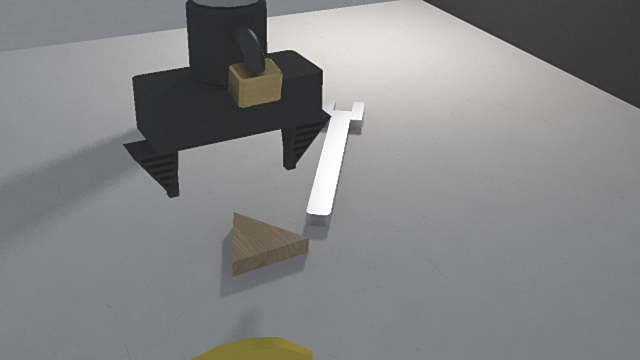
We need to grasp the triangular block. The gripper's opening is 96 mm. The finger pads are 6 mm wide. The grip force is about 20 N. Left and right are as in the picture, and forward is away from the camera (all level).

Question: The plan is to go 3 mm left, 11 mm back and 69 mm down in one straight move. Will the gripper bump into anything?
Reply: Yes
